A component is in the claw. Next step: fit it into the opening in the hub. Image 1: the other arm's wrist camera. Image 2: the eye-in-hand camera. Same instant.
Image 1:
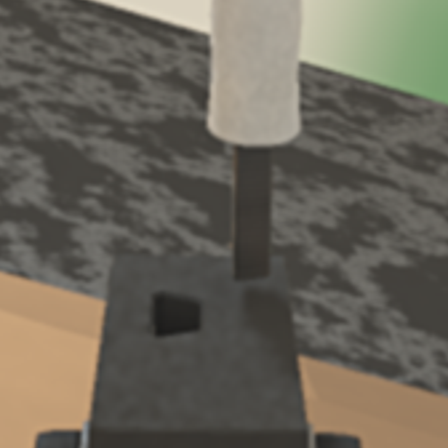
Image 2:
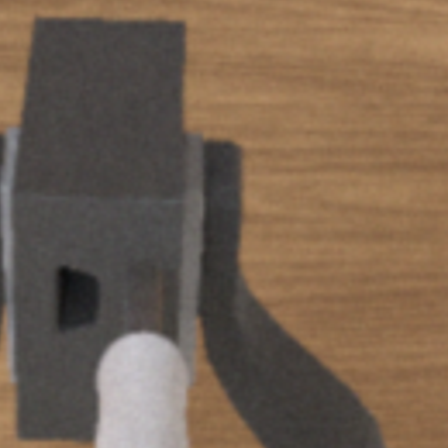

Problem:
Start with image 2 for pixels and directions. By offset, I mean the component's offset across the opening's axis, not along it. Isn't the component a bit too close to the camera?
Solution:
Yes

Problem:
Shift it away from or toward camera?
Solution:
Away
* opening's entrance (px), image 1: (177, 313)
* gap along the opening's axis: 2.6 mm
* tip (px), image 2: (144, 288)
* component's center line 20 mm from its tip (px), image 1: (255, 36)
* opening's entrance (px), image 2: (77, 300)
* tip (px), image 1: (250, 265)
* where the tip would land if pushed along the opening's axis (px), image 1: (250, 294)

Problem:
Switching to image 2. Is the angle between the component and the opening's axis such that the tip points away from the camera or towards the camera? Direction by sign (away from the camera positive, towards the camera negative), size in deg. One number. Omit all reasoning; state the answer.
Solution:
0
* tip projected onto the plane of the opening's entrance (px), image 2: (144, 270)
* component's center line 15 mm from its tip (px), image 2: (142, 399)
